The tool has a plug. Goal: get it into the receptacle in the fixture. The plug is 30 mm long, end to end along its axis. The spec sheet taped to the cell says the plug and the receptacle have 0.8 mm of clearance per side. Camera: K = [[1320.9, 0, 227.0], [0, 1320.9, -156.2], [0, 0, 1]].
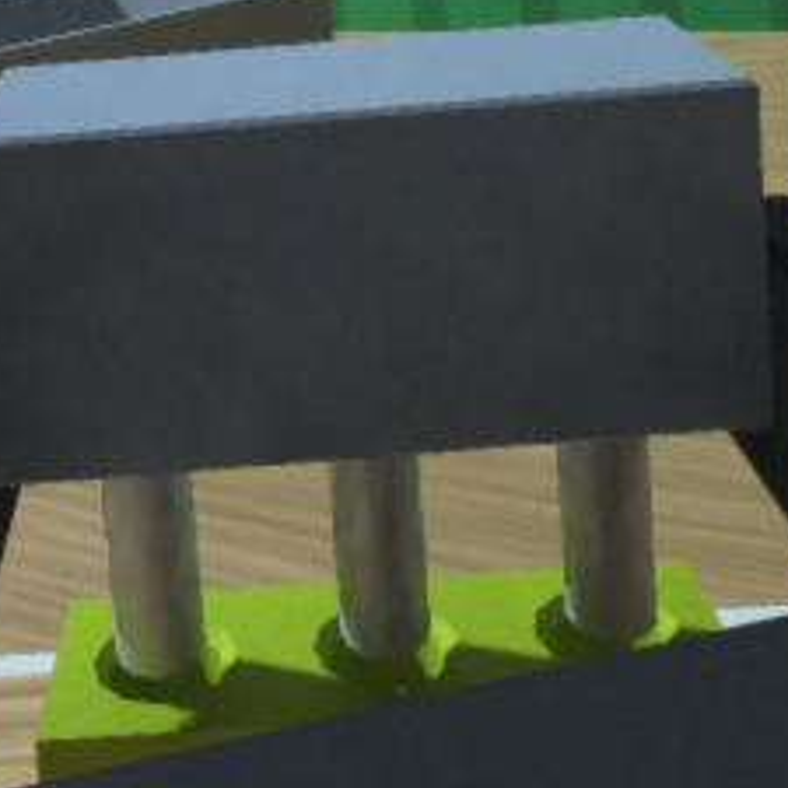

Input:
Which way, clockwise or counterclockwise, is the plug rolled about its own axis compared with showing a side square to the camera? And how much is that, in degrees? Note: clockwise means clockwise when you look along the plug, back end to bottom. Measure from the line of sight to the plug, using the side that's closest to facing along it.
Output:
counterclockwise, 3.7 deg
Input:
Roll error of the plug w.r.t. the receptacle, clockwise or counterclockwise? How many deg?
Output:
counterclockwise, 0.7 deg
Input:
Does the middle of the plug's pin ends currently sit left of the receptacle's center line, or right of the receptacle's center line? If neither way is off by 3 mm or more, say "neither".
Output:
neither
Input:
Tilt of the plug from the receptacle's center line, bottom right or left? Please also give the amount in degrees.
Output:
left, 0.1 deg
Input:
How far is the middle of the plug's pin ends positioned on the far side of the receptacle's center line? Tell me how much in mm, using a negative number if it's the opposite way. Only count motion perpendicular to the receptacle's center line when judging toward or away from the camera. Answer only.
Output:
-1
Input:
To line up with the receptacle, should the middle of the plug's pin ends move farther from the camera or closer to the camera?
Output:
farther
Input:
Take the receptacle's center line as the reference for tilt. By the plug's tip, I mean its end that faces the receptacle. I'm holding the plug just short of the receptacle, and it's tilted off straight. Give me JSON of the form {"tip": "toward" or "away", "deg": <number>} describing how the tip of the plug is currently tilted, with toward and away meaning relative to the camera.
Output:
{"tip": "away", "deg": 6.0}
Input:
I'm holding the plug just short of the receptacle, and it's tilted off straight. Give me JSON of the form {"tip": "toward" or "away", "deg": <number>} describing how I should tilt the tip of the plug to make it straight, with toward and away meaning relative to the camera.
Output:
{"tip": "toward", "deg": 6.0}
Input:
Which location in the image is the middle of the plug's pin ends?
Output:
[386, 628]
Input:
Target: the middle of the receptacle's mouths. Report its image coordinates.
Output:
[385, 643]
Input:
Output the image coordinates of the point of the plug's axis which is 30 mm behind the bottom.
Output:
[344, 80]
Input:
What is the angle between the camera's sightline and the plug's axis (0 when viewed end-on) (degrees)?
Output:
53.1 deg
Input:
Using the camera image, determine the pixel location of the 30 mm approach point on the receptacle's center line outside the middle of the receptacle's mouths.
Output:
[342, 92]
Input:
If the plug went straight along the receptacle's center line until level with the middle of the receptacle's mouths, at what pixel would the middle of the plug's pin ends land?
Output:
[388, 659]
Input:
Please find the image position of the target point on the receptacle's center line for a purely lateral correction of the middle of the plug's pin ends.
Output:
[382, 612]
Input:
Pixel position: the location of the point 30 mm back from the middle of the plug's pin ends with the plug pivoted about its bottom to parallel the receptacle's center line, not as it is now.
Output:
[342, 66]
